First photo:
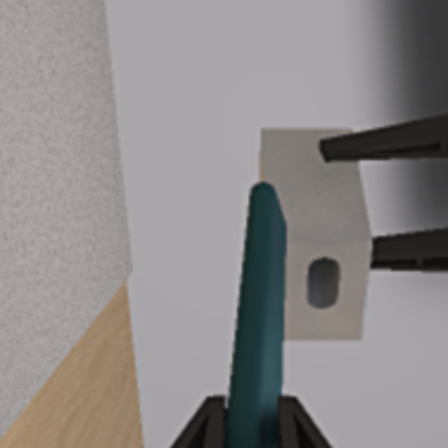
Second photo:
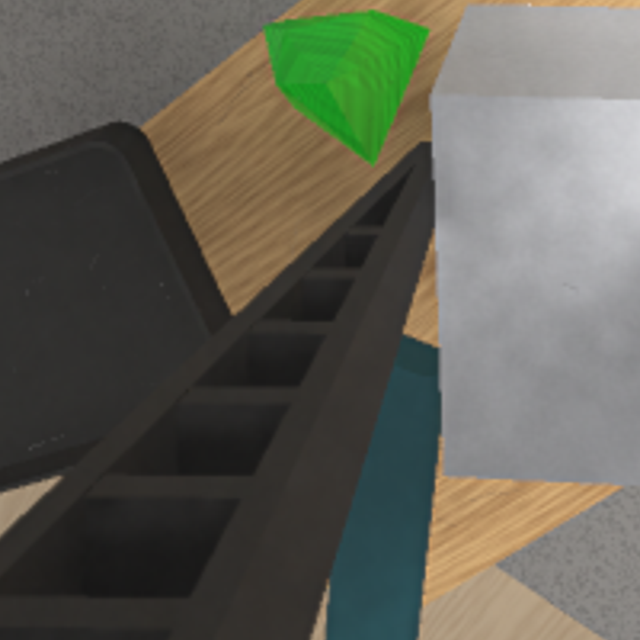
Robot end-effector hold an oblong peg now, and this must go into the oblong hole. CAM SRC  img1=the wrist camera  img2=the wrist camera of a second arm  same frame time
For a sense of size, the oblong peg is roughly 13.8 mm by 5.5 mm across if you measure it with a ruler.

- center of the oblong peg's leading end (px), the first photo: [268, 210]
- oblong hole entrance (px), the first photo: [323, 283]
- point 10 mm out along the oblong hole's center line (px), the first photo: [326, 315]
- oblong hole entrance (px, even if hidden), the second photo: [558, 419]
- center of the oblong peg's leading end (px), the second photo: [398, 349]
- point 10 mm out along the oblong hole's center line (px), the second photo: [559, 492]
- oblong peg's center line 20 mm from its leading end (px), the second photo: [386, 474]
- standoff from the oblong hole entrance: 1.1 mm
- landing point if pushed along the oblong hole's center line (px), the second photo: [398, 341]
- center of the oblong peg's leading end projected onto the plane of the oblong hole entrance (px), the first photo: [268, 206]

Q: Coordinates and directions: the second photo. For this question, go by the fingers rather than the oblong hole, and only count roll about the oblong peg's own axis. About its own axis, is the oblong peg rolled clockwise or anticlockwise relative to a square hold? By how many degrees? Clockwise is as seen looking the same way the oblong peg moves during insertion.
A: 16.7° anticlockwise

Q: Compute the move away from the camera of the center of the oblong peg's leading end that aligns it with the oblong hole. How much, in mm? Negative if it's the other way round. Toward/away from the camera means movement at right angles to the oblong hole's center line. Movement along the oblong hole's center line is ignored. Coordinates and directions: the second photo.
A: -16.1

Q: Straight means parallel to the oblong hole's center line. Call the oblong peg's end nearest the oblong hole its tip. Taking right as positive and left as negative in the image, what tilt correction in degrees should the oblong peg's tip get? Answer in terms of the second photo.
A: -6.9°

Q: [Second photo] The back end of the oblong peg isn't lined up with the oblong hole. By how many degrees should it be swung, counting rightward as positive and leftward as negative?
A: +6.9°

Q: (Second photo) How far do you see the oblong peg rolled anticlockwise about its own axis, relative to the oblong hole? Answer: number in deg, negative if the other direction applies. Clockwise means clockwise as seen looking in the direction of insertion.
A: 16.9

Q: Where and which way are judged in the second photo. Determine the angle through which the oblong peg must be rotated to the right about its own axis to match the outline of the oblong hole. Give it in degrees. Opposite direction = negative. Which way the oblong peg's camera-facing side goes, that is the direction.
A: 16.9

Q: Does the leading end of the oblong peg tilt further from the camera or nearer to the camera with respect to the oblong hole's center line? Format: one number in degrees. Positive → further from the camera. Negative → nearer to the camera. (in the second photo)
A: -4.4

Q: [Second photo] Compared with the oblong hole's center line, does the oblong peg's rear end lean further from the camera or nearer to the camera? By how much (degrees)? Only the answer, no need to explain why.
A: 4.4° further

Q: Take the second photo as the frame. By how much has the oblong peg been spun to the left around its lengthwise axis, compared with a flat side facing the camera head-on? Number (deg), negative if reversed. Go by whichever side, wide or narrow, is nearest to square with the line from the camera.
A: 25.2
